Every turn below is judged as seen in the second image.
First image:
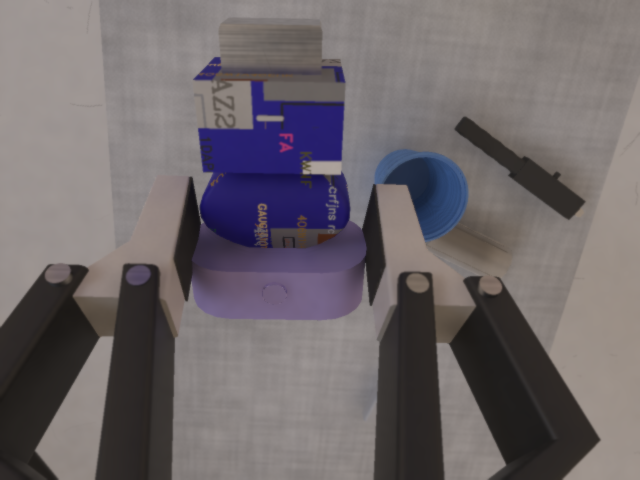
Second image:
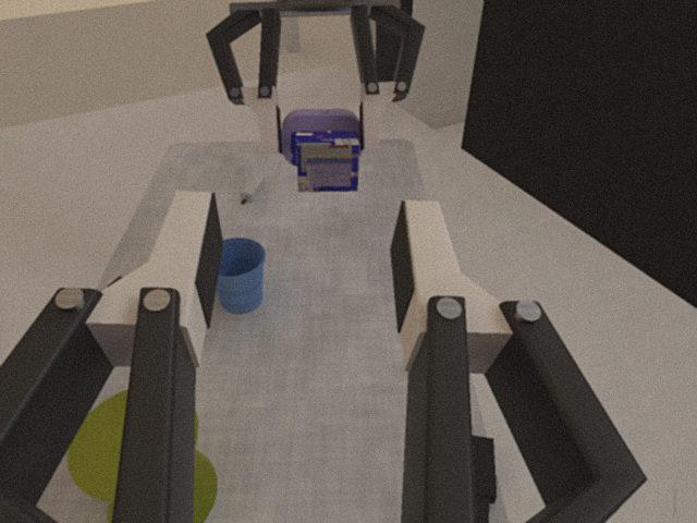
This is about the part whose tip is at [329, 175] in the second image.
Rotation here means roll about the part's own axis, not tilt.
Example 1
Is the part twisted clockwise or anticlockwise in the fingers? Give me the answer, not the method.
clockwise

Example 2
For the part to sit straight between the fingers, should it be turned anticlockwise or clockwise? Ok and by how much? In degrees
3° anticlockwise

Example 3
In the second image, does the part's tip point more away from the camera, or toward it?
toward
